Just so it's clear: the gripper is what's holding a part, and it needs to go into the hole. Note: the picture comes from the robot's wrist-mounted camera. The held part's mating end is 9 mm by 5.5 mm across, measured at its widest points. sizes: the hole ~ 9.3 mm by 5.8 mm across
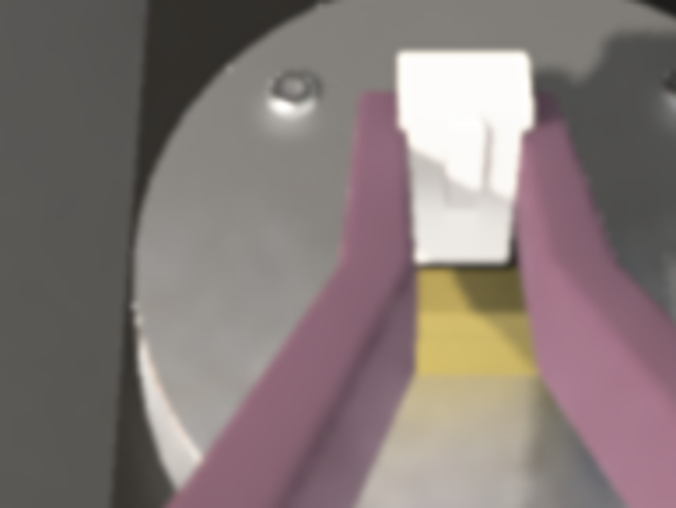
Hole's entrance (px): [469, 240]
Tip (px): [453, 235]
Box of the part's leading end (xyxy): [402, 208, 506, 262]
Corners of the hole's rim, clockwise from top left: [415, 213], [518, 212], [524, 268], [418, 269]
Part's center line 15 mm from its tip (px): [461, 132]
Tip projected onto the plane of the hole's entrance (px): [453, 245]
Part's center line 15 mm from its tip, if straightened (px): [460, 129]

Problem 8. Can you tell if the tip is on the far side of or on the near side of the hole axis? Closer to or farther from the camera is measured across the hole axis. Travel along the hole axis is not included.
Near side

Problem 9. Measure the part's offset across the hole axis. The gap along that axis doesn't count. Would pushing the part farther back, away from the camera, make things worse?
No

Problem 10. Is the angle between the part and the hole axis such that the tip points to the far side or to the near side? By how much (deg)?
1 deg to the far side

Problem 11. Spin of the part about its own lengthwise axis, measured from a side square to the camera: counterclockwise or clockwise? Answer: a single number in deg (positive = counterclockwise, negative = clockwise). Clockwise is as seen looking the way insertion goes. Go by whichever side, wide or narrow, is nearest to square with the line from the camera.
6
